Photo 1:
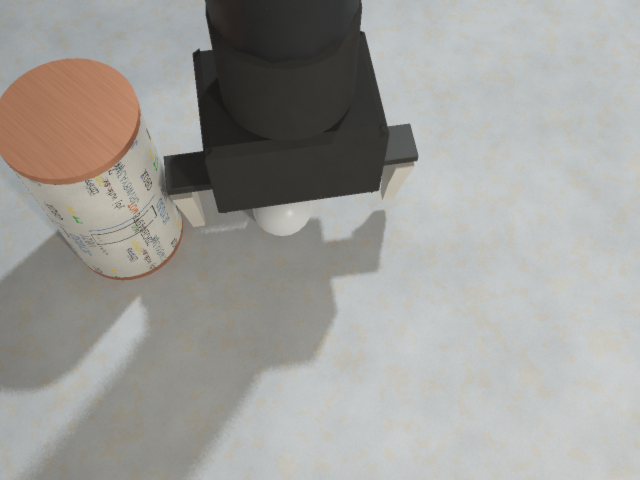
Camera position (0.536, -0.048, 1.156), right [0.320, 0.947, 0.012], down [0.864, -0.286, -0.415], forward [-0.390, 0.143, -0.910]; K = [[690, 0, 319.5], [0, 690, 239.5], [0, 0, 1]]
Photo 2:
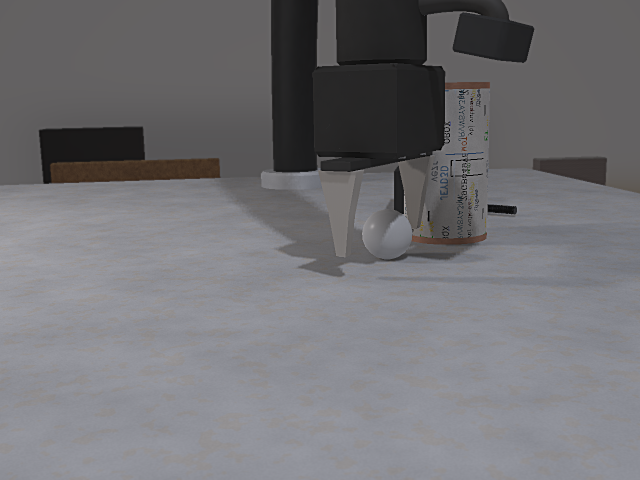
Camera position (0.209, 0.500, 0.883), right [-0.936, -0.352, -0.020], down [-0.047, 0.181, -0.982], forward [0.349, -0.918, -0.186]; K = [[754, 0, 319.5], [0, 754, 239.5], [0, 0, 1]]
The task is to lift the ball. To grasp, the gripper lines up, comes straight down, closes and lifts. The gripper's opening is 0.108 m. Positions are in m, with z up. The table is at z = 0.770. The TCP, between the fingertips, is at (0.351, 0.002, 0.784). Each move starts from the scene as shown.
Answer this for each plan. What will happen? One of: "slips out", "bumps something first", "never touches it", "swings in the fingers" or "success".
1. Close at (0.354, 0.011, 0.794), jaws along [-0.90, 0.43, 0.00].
slips out
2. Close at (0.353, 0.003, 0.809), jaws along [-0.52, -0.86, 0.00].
never touches it
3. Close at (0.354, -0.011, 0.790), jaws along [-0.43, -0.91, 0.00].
bumps something first
